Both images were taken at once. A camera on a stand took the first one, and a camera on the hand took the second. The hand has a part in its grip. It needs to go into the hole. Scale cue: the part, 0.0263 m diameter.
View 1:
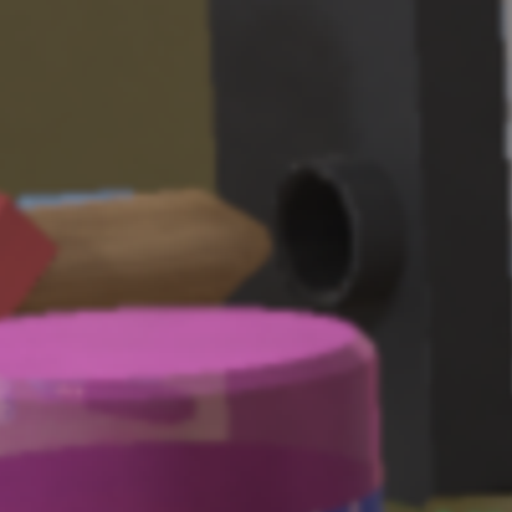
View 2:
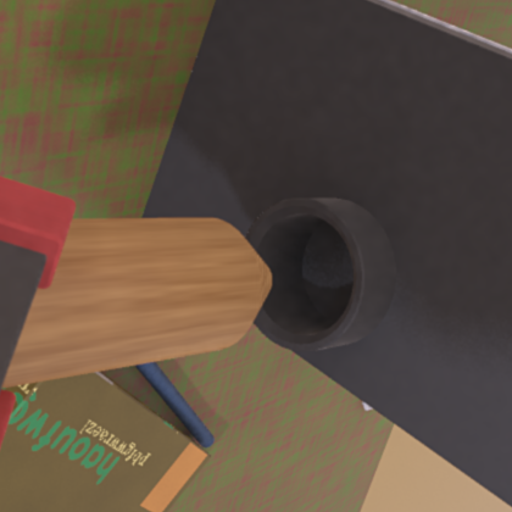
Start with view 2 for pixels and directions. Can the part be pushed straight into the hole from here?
Yes. It's lined up and straight, so slide it straight in.

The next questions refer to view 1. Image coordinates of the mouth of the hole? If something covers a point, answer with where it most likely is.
[312, 235]

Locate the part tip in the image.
[260, 242]

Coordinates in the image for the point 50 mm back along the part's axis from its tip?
[64, 265]

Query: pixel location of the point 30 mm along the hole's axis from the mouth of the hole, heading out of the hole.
[199, 249]

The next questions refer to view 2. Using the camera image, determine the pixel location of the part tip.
[256, 279]

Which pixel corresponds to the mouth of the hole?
[296, 275]

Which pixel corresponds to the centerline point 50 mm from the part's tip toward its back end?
[75, 296]

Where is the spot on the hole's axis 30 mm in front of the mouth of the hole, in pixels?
[208, 283]

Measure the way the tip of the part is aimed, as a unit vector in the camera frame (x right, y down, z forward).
[0.65, -0.05, 0.76]

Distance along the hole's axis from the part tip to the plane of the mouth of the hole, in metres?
0.014 m

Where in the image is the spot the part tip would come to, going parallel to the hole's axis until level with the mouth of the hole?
[296, 275]

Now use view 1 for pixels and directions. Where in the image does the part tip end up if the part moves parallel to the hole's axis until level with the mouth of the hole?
[312, 236]
